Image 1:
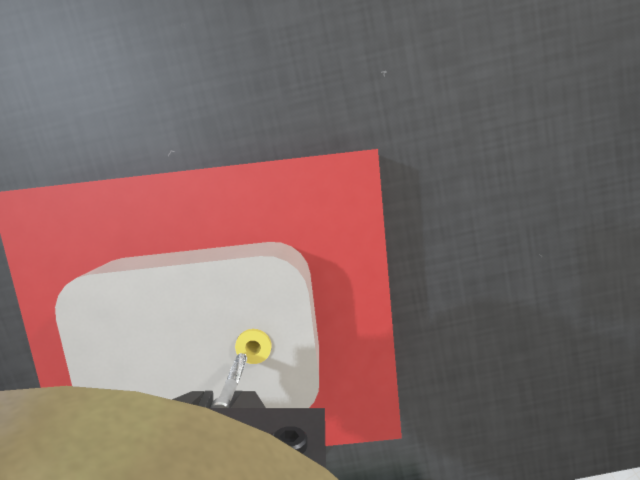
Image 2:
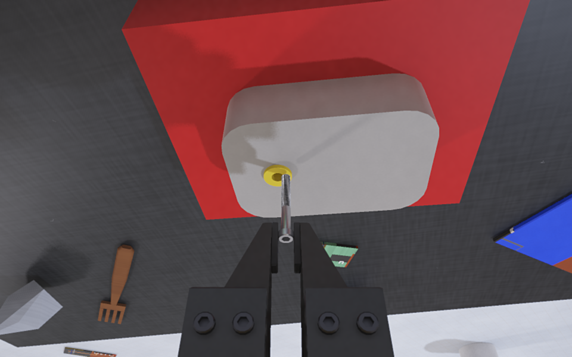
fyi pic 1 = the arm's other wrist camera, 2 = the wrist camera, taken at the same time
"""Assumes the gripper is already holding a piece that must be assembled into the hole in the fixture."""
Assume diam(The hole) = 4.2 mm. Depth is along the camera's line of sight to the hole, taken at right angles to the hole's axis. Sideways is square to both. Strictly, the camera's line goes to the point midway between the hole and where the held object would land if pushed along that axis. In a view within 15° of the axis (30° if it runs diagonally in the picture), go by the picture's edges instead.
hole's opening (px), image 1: (253, 347)
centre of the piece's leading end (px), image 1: (241, 358)
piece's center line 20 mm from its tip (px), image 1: (224, 401)
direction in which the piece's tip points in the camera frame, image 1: [0.00, -0.19, 0.98]
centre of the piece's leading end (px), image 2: (285, 176)
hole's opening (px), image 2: (277, 177)
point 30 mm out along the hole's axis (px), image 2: (276, 255)
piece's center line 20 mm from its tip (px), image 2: (285, 227)
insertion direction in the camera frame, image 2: [0.00, -0.75, 0.67]
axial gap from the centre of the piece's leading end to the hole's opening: 2 mm
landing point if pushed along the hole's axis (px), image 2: (285, 172)
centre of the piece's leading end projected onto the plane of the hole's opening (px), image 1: (242, 355)
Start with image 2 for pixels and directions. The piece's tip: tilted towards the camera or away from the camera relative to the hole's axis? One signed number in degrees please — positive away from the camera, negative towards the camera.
0
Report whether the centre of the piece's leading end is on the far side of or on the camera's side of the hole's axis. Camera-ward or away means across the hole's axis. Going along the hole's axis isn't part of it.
camera's side
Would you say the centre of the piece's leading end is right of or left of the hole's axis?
right
